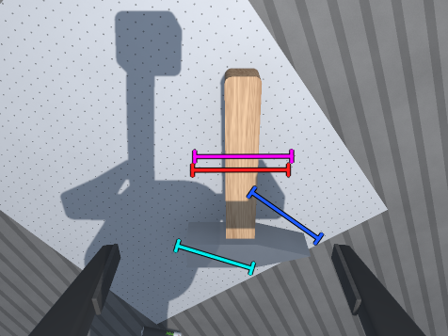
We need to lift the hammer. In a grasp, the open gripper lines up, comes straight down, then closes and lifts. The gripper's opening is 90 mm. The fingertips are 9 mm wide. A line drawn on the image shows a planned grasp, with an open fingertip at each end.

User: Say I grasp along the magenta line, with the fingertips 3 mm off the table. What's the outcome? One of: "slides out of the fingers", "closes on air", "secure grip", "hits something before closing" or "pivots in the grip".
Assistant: pivots in the grip
